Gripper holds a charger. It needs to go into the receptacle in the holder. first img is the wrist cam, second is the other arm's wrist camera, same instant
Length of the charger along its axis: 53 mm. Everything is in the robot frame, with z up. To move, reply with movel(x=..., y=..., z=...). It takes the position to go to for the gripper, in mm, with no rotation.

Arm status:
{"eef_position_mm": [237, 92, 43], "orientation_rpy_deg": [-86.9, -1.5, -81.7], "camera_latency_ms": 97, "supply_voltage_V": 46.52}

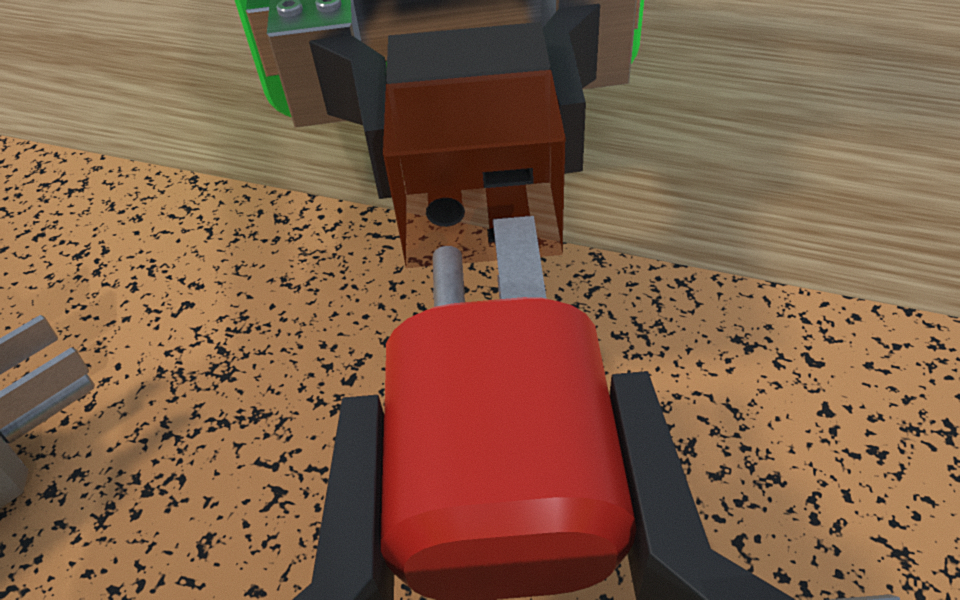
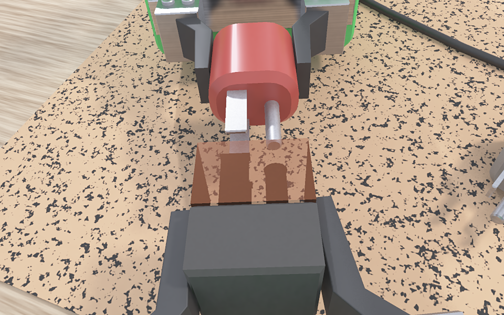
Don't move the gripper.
movel(x=237, y=92, z=43)
